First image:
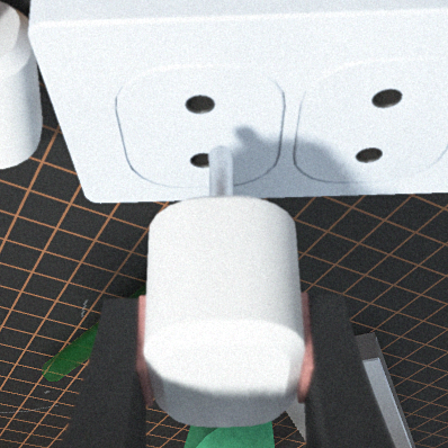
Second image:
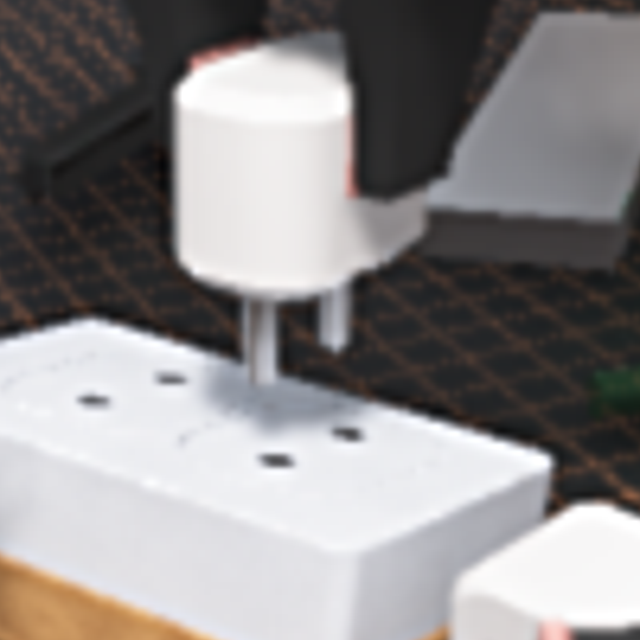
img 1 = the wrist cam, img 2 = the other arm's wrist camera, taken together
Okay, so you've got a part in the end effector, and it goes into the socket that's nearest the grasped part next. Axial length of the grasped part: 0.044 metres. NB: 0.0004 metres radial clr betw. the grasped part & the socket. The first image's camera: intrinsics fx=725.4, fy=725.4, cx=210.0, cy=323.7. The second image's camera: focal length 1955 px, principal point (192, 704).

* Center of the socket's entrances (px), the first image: (201, 134)
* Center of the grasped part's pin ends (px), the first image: (221, 184)
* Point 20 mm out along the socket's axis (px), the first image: (203, 220)
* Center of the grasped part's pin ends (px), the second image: (298, 362)
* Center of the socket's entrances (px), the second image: (313, 447)
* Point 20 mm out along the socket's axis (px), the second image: (327, 318)
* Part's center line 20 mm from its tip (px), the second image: (303, 233)
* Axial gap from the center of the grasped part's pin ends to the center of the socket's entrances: 13 mm
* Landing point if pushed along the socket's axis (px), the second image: (290, 442)
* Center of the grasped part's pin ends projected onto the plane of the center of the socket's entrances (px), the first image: (219, 131)

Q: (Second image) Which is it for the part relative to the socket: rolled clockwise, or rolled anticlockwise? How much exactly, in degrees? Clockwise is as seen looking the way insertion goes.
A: 0°

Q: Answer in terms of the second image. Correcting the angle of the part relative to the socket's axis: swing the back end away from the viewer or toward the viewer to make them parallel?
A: Away

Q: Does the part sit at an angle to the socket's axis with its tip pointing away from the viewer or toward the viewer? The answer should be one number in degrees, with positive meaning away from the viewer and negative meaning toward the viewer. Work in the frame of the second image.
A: 7

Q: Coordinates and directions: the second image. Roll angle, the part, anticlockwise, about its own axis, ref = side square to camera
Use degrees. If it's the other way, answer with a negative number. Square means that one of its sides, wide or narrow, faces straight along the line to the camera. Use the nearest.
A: -35

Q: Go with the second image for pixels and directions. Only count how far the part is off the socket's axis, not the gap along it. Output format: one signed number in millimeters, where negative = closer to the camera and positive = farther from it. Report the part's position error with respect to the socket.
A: 1

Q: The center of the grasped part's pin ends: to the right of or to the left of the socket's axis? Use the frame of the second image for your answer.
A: Left

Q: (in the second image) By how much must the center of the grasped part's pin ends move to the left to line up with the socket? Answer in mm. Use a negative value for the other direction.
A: -4
